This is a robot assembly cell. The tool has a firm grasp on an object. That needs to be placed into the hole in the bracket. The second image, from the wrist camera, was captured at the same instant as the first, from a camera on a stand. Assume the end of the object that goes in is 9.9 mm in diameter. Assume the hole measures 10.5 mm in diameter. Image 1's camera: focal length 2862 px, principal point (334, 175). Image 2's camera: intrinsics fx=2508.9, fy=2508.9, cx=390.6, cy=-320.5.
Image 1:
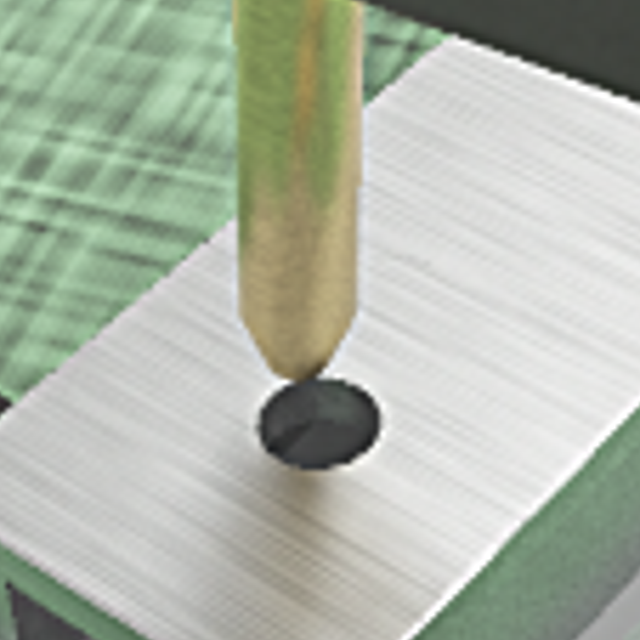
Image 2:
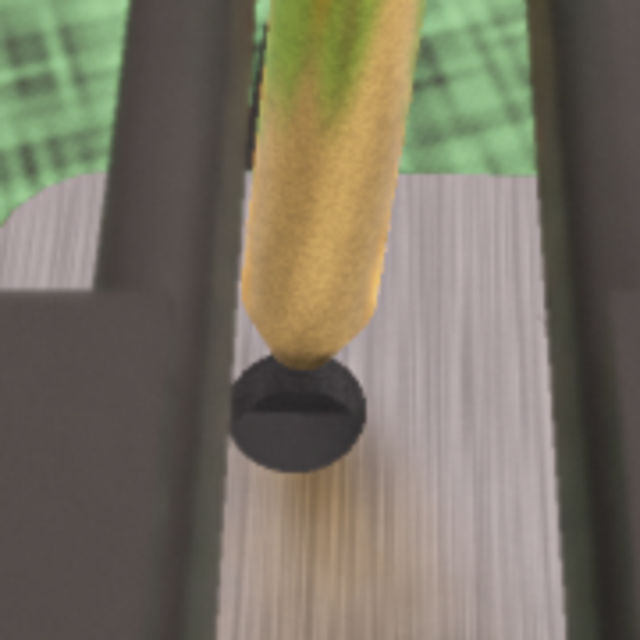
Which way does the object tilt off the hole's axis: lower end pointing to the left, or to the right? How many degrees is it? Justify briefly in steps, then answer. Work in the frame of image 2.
Lower end at (302, 338)
30 mm back along its center line: (338, 73)
If it were straight, that would be at (295, 71)
The difference has a component of 43.5 px to the right
At about 15.19 px/mm, that's 43.5 / 15.19 = 2.9 mm
Its top leans asin(2.9 / 30) = 6° that way, so its lower end points to the left
So: 6° left
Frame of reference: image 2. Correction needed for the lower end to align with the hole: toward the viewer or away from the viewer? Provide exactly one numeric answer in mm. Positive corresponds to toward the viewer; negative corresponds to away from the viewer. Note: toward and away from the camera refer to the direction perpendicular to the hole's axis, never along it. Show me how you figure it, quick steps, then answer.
Image 2: lower end at (302, 338), hole at (295, 410)
Image 1: lower end at (297, 359), hole at (319, 422)
Let g be the gap along the axis, d the offset away from image 2's camera, and s the offset to the right in image 2
s ≈ 0.7 mm
In image 2 it looks 5.0 mm out along the axis: 0.55 g + 0.84 d = 5.0
In image 1 it looks -1.4 mm across the axis (right is positive): -0.78 d + 0.63 s = -1.4
Solving: g = 5.5 mm, d = 2.4 mm
So: +2.4
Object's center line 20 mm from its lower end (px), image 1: (298, 168)
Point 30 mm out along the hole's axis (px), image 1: (297, 155)
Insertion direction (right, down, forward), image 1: [0.05, 0.74, 0.67]
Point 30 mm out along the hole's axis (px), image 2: (287, 154)
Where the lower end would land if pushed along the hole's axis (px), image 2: (303, 383)
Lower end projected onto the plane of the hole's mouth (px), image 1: (301, 407)
